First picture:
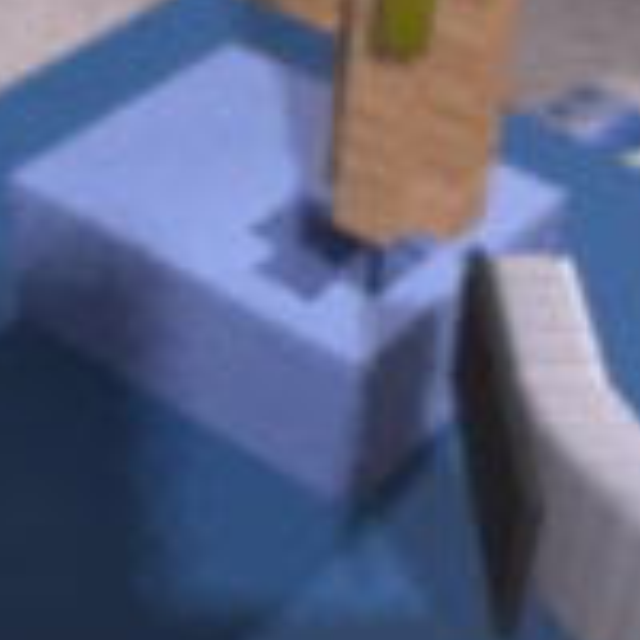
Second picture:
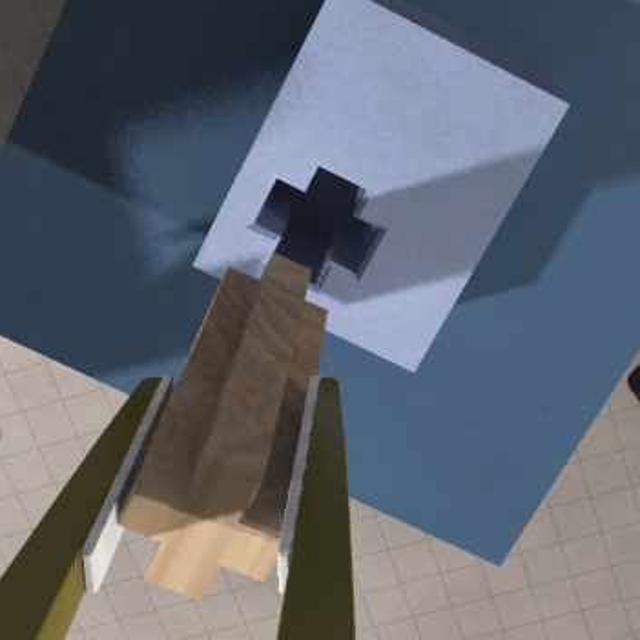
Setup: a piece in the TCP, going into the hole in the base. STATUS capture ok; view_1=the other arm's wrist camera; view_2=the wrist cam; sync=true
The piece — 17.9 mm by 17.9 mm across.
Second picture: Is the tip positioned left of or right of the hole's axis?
Left

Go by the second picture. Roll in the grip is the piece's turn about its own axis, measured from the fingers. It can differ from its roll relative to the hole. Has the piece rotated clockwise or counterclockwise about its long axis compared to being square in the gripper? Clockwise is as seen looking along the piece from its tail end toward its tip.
Clockwise

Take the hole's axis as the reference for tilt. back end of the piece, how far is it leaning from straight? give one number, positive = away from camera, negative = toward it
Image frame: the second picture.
+2°

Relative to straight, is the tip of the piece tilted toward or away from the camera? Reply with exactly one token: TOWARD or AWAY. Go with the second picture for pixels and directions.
TOWARD

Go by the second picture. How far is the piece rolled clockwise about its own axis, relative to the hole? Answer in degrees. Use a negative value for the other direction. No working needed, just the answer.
-2

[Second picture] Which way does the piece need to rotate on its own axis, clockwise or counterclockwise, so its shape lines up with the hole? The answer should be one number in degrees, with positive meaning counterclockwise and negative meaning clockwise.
-2

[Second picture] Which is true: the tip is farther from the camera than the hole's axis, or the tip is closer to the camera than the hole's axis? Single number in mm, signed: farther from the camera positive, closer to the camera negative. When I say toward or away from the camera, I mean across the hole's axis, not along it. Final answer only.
+11

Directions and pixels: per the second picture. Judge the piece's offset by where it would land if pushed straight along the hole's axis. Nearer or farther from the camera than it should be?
farther
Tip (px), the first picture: (403, 204)
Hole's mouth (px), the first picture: (331, 240)
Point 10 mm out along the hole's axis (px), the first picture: (335, 173)
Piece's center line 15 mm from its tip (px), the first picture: (417, 93)
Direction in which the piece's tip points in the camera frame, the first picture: [-0.01, 0.77, 0.63]
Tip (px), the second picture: (270, 304)
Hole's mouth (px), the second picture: (316, 228)
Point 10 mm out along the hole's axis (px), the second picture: (309, 249)
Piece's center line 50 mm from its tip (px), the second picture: (207, 512)
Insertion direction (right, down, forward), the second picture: [0.02, -0.23, 0.97]
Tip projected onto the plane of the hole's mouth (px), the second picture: (281, 275)
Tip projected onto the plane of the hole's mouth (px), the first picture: (396, 283)

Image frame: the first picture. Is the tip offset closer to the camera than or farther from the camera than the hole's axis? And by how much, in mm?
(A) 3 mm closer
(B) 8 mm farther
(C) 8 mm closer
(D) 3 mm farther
C

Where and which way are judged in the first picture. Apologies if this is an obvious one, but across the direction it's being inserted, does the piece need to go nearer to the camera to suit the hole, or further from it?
further
